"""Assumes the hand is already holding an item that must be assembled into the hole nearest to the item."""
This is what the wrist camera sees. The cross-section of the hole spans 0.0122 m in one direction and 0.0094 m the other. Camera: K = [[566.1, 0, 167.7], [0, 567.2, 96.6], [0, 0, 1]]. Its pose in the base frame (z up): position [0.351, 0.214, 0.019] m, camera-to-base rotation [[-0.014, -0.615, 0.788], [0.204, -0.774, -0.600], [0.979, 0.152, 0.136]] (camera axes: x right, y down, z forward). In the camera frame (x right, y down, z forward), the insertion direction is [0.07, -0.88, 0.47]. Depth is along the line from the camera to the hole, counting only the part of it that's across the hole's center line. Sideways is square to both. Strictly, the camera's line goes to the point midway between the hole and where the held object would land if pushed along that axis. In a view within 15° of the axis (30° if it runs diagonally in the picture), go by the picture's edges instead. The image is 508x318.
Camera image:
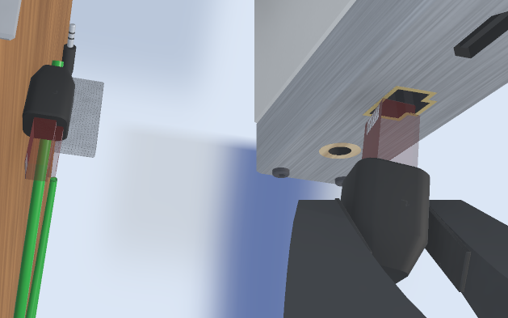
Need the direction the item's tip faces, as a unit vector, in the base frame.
[0.89, 0.41, 0.19]
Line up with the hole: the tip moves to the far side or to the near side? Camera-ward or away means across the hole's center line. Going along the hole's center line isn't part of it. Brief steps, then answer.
Tip at (389, 114), hole at (398, 104)
Gap along the axis ≈ 3.0 mm
Pushed straight in, it lands at (387, 101)
Its miss has a component of 3.6 px to the near side
Scale that way ≈ 2.09 px/mm
Offset = 3.6 / 2.09 = 1.7 mm
Final answer: far side
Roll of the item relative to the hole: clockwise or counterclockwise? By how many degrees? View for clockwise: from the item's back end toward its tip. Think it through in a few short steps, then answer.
Across its tip, its midline runs from (368, 109) to (410, 119)
Matched to the hole, that would run from (370, 107) to (408, 121)
So it's rolled about 11° counterclockwise
Final answer: counterclockwise, 11 degrees
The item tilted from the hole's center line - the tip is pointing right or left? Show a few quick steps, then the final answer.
Tip at (389, 114)
30 mm back along its center line: (378, 250)
If it were straight, that would be at (406, 256)
The difference has a component of 27.0 px left
At about 5.66 px/mm, that's 27.0 / 5.66 = 4.8 mm
Its back end leans asin(4.8 / 30) = 9° that way, so its tip points right
Final answer: right
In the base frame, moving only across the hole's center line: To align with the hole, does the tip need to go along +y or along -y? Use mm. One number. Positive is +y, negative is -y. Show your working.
Move right ≈ 2.0 mm, along [-0.23, 0.50, 0.84]
Move to the far side ≈ 1.7 mm, along [0.35, -0.76, 0.55]
y: 2.0 × 0.5 + 1.7 × -0.76 = -0.3 mm
Final answer: -0.3
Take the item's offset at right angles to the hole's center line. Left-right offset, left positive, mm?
2.0 mm
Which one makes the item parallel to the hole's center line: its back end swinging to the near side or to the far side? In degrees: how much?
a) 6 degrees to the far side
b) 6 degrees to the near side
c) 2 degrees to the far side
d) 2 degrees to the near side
a
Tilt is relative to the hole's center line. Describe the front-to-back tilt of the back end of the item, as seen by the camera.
Leaning toward the camera
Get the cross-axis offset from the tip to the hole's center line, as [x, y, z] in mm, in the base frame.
[0.1, -0.3, 2.6]
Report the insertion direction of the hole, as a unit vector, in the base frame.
[0.91, 0.42, 0.00]
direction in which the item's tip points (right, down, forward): [0.26, -0.83, 0.49]
